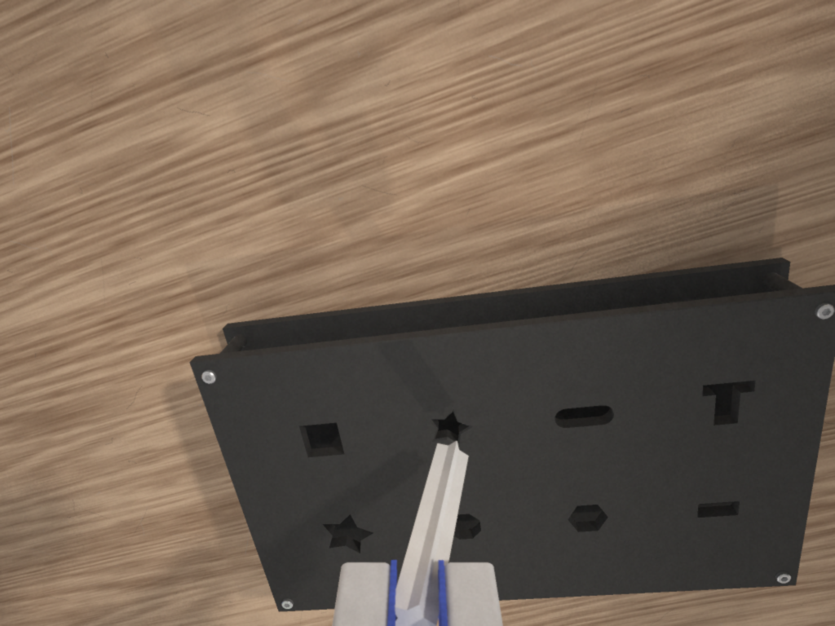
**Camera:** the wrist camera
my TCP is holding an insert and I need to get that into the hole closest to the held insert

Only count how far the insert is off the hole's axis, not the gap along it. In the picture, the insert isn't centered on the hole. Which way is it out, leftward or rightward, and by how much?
Rightward, 0.6 mm
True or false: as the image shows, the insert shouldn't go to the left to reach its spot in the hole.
False
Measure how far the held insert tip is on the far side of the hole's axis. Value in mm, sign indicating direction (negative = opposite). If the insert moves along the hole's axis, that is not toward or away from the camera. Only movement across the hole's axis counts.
-0.2
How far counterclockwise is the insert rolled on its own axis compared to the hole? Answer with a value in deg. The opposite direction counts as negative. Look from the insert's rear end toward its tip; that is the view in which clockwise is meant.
-9
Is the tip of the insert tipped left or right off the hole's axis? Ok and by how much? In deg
Right, 8°
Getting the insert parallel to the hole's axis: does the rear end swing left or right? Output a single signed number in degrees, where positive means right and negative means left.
+8
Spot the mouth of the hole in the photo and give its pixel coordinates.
(449, 428)
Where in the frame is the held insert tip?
(451, 453)
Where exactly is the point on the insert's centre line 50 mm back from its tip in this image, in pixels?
(418, 592)
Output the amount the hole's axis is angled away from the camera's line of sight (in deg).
35°
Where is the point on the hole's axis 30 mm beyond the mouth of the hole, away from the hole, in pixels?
(448, 492)
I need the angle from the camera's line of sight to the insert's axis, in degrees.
38°
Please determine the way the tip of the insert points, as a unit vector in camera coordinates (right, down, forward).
[0.20, -0.37, 0.91]
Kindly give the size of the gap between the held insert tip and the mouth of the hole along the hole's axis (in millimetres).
13.0 mm
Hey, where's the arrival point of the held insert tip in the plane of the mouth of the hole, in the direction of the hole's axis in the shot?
(451, 428)
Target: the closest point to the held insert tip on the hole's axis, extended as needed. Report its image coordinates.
(449, 453)
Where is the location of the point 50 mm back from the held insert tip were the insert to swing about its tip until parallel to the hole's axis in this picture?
(450, 597)
